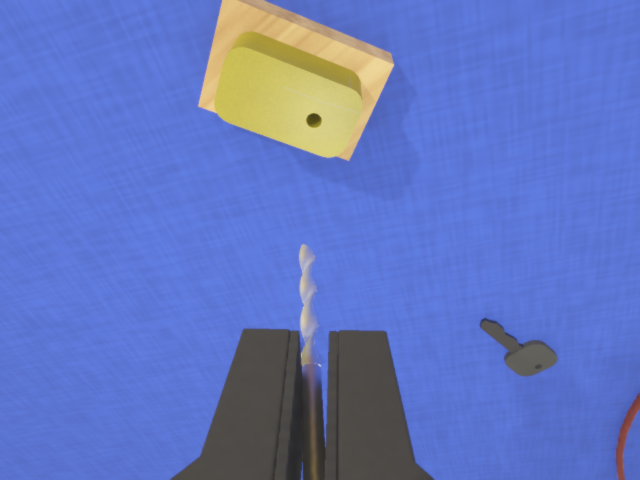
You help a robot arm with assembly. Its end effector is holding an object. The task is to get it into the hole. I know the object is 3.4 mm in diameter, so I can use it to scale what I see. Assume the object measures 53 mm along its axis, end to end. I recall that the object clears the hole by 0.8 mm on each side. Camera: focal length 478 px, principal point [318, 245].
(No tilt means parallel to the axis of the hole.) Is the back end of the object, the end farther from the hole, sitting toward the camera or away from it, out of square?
Away from it

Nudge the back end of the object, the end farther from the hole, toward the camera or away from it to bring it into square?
Toward the camera

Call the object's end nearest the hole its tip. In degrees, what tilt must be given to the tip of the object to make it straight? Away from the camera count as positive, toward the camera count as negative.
+4°

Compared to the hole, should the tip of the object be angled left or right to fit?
Right.

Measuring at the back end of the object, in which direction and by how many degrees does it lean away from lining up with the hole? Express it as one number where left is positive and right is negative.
-5°

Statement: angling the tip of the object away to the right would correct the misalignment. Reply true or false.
true

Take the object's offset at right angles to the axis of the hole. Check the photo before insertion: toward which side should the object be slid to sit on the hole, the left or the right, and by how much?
The left, 2 mm
